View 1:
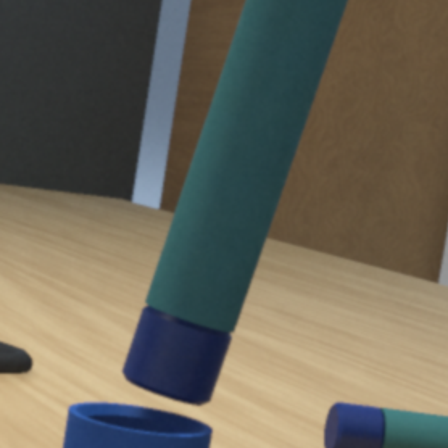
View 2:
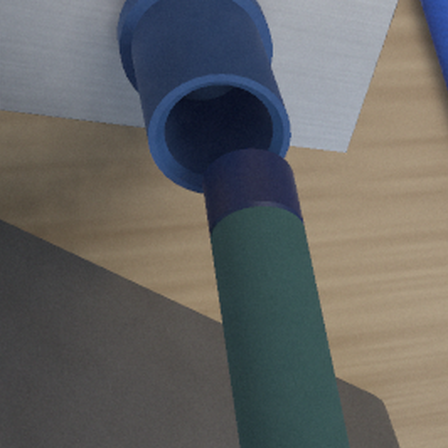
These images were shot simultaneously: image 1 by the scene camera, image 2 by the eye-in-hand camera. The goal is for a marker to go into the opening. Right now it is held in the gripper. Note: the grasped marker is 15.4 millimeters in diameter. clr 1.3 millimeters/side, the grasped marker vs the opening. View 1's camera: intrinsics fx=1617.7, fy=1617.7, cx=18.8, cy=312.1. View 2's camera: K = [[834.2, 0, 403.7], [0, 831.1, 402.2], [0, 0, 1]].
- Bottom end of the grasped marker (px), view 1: (164, 391)
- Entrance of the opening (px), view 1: (140, 418)
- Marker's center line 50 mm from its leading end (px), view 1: (262, 100)
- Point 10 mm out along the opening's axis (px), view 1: (149, 358)
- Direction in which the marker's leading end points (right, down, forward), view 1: [-0.31, 0.94, 0.11]
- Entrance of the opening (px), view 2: (221, 138)
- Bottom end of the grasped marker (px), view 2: (248, 177)
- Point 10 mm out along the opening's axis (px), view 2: (231, 176)
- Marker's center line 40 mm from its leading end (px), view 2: (283, 380)
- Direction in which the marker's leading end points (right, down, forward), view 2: [-0.21, -0.88, 0.43]
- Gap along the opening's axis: 4.1 mm
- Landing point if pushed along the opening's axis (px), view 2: (243, 162)
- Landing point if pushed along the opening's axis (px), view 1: (160, 415)
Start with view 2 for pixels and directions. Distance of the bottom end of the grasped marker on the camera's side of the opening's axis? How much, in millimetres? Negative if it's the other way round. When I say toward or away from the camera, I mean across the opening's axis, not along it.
-5.7
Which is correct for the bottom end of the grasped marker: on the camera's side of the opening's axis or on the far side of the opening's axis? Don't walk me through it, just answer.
Far side
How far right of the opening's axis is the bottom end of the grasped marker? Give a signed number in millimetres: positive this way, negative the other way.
2.6
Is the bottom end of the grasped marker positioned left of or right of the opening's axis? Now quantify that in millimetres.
Right, 2.6 mm
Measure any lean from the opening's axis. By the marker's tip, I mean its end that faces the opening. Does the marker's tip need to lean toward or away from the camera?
It needs to lean away from the camera.
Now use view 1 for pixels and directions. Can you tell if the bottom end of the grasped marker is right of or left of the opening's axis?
Right
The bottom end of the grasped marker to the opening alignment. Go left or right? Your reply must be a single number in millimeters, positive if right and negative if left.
-3.1
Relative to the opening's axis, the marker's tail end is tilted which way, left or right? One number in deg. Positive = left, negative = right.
-10
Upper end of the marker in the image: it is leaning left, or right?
right
